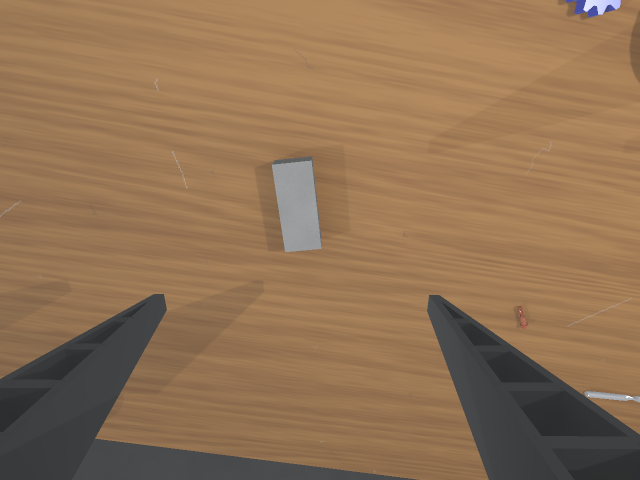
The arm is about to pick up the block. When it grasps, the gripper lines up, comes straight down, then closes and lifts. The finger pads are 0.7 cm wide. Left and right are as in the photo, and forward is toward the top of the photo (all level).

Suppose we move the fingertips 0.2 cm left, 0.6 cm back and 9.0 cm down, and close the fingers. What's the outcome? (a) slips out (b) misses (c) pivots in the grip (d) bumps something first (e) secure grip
e

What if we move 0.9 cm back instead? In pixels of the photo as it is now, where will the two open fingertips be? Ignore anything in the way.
(169, 322) and (425, 323)

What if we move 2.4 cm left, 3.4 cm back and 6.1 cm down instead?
(175, 295) and (350, 296)

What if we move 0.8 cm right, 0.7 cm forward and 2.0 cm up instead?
(162, 316) and (472, 318)

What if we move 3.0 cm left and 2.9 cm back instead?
(103, 362) and (345, 363)
